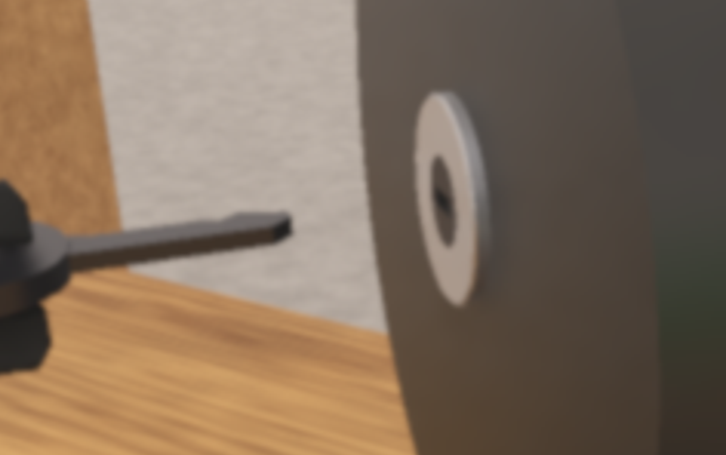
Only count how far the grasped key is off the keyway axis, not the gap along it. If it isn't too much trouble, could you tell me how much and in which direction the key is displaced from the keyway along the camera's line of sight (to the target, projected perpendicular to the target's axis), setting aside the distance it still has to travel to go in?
20 mm toward the camera
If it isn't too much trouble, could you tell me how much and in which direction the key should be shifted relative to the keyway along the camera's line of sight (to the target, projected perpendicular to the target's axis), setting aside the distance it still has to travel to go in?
20 mm away from the camera
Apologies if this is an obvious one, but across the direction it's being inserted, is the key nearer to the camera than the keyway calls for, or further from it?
nearer
